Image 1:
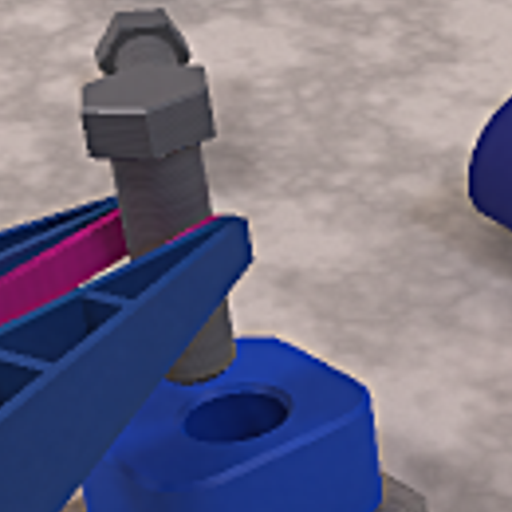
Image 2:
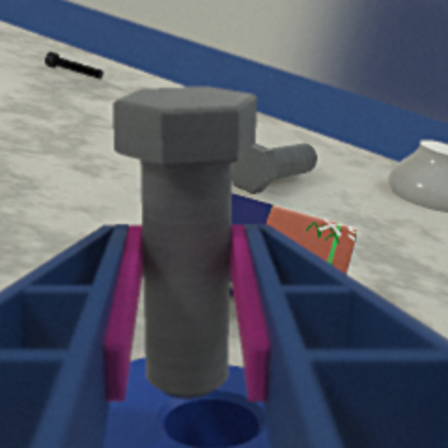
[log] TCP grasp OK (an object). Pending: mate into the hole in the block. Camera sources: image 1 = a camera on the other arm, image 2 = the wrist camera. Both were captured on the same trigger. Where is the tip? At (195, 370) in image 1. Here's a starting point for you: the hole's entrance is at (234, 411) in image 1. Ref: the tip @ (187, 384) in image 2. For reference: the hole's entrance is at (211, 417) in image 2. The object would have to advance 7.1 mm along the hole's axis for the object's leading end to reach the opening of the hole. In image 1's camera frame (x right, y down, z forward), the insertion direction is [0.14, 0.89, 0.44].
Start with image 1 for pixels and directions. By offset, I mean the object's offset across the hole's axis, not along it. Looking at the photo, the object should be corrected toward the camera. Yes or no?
Yes

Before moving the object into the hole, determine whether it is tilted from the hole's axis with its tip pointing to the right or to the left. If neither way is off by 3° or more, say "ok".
ok

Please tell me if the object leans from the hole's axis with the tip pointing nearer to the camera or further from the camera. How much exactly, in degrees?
0°

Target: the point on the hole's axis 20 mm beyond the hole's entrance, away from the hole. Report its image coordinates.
(213, 284)

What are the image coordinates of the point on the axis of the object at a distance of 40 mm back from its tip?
(145, 102)

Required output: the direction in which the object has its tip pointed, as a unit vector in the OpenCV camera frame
[0.15, 0.88, 0.44]

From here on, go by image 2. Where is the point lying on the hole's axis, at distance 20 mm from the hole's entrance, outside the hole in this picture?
(212, 297)

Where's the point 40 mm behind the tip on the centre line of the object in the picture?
(186, 114)

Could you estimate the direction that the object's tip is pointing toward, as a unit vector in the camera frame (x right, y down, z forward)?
[0.00, 0.94, 0.35]

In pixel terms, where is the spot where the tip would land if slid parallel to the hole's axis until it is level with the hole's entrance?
(187, 426)

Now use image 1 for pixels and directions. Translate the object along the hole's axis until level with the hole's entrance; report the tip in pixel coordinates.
(203, 414)
